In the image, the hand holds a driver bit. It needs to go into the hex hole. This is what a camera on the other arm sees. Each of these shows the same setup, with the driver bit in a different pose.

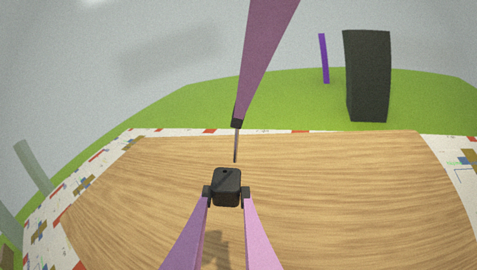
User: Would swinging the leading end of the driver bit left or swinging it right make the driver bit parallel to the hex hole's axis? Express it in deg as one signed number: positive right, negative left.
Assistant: 2
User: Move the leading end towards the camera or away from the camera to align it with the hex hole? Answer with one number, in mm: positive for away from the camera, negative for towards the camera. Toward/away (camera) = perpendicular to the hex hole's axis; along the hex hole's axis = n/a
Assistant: -3.5
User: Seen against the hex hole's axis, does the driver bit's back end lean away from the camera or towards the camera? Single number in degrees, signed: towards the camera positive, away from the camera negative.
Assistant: 0
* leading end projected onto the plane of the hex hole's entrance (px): [234, 168]

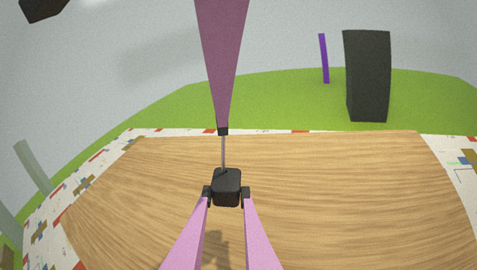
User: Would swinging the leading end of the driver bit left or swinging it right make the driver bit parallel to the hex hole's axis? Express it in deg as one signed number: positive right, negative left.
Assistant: 2
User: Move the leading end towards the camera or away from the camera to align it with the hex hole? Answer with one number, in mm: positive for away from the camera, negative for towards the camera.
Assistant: 1.6
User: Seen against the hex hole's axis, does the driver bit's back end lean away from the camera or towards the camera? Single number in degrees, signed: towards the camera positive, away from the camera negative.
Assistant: -12
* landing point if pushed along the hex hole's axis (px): [223, 172]

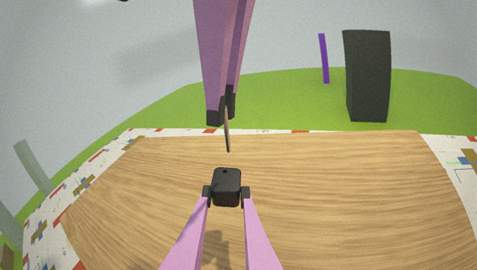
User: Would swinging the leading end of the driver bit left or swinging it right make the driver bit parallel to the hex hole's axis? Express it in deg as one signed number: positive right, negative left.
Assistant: -3
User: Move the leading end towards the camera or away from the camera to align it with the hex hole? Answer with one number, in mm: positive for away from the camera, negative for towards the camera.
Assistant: 1.1
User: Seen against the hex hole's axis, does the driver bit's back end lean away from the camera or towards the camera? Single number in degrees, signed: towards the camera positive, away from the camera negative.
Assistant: 25
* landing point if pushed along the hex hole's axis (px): [228, 172]

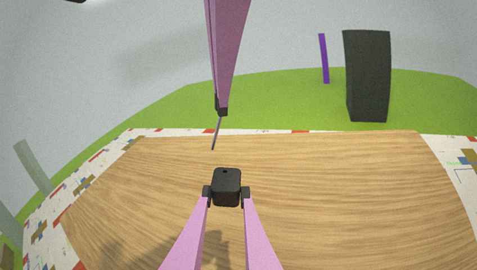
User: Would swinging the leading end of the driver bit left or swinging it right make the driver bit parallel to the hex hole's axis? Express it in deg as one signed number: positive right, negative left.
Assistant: 16
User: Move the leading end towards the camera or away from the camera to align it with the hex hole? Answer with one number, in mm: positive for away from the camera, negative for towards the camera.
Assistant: -25.8
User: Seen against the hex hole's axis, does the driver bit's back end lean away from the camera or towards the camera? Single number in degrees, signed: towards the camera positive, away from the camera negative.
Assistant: -5
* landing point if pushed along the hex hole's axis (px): [212, 152]

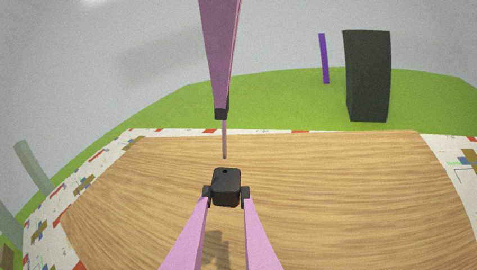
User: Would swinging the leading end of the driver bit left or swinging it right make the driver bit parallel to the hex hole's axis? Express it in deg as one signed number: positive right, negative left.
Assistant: 0
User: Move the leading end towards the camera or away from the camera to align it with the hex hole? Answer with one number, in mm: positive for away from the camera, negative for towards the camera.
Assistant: 0.0
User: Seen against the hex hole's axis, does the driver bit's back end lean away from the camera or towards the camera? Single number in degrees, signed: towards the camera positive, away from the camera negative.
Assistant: 0
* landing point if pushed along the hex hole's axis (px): [224, 171]

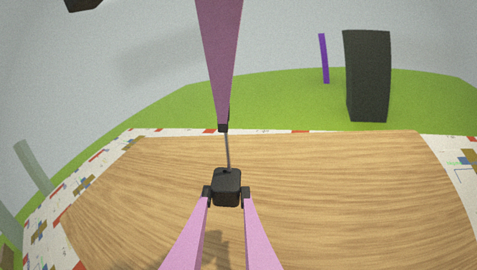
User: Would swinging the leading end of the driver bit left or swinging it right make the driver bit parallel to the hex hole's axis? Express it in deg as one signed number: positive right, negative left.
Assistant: -5
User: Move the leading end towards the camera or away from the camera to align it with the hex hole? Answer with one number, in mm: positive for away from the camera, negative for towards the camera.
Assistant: 0.4
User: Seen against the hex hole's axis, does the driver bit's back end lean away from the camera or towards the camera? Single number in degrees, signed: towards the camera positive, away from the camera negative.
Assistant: -21
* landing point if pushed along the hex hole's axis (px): [229, 171]

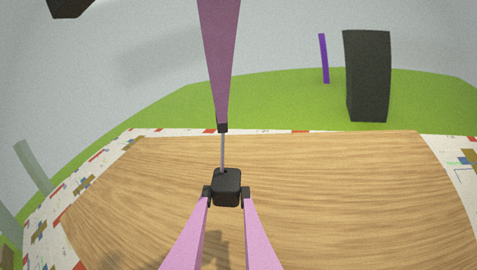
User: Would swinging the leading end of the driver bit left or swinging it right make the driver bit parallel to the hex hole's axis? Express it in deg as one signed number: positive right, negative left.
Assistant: 3
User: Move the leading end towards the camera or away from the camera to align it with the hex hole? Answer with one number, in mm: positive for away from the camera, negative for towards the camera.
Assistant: 1.5
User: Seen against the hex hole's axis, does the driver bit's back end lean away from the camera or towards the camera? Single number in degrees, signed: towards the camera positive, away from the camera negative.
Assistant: -18
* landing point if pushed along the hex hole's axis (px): [222, 172]

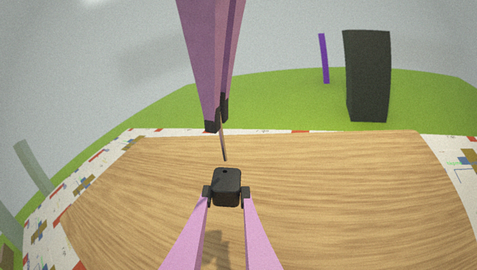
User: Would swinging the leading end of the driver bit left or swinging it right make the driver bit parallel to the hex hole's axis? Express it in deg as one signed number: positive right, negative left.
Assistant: -5
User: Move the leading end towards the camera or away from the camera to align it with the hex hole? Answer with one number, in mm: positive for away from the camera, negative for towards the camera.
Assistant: 1.0
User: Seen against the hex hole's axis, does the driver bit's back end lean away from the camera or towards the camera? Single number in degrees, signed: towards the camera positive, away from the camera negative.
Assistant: 14
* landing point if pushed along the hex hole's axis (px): [225, 172]
